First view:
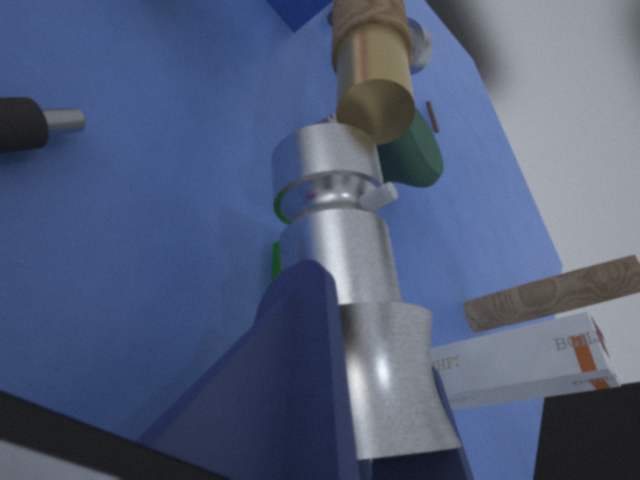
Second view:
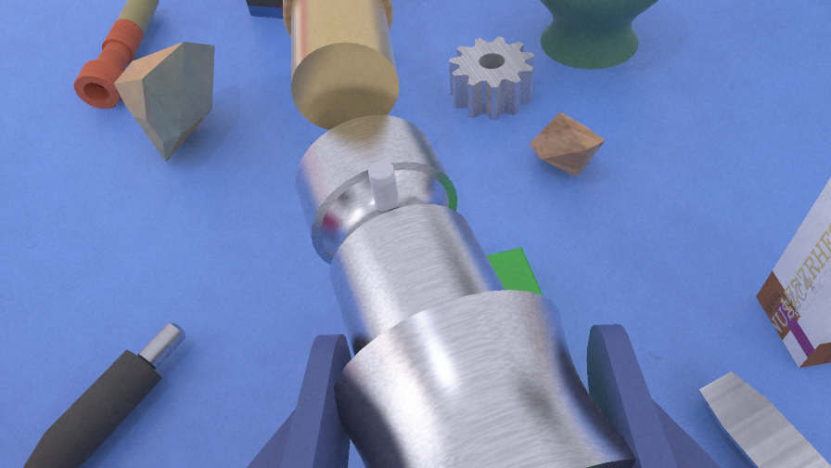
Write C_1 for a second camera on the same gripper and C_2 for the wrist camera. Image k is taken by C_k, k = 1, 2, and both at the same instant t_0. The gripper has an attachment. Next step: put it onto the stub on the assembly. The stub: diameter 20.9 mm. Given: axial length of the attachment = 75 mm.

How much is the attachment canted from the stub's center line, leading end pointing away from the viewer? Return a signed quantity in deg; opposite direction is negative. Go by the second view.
1

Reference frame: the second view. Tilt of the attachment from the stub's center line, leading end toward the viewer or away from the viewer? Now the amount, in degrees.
away, 1°

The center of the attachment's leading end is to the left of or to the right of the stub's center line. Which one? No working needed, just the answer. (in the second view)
right

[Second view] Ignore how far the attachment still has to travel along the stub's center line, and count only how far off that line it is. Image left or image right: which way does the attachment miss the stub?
Image right

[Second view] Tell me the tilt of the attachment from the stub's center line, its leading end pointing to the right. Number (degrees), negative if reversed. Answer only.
-12

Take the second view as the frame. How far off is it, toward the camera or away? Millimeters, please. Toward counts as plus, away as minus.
-17.6 mm

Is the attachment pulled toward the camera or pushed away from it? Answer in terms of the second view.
pushed
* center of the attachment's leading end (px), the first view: [324, 160]
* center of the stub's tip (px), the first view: [375, 114]
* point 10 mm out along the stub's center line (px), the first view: [377, 139]
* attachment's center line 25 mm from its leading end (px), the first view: [334, 238]
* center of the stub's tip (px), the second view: [345, 90]
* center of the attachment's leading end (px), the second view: [365, 173]
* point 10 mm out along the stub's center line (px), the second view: [349, 123]
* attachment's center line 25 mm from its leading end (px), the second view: [403, 260]
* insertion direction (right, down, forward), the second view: [-0.13, -0.76, 0.64]
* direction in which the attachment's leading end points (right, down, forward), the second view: [-0.33, -0.71, 0.62]
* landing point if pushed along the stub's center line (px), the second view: [363, 156]
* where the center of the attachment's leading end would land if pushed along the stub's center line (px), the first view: [324, 147]
